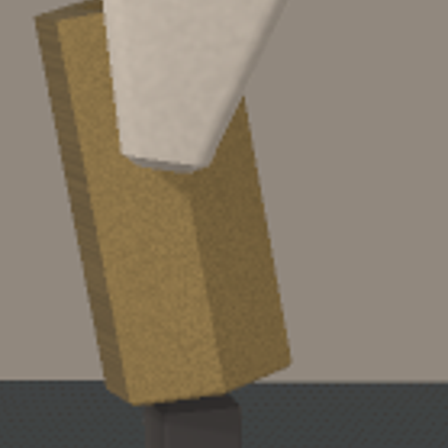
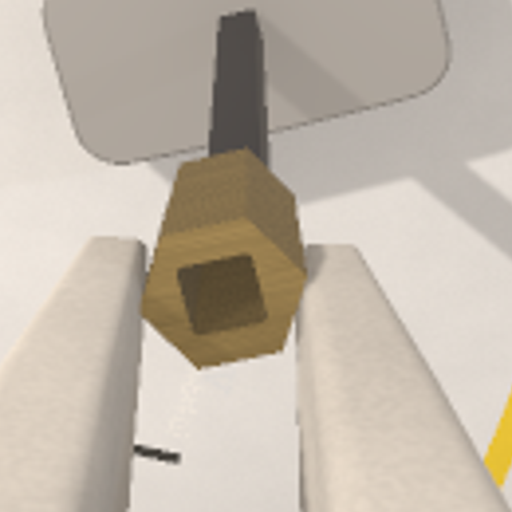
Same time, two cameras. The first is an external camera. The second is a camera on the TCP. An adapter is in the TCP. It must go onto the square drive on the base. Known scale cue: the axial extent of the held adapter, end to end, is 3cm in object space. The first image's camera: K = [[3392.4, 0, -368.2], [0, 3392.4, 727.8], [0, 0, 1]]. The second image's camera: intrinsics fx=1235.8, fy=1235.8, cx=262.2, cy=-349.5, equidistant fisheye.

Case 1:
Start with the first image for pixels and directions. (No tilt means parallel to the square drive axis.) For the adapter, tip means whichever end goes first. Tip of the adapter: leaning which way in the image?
Right

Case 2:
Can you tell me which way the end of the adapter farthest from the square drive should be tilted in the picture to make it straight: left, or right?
Right

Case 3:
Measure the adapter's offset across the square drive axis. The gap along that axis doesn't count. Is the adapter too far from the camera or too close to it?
Too close to the camera, by 1 mm.

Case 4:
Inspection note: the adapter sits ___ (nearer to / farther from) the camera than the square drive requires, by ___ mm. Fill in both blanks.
Nearer to, 1 mm
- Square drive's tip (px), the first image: (191, 392)
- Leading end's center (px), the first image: (198, 379)
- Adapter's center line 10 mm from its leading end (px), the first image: (175, 256)
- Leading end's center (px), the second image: (227, 210)
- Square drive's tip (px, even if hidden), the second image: (239, 201)
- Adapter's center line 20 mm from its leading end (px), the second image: (224, 262)
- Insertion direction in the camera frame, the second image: [-0.01, 0.04, 1.00]
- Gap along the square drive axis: 1 mm
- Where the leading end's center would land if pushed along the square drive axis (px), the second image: (227, 205)
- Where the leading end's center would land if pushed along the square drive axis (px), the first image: (199, 394)
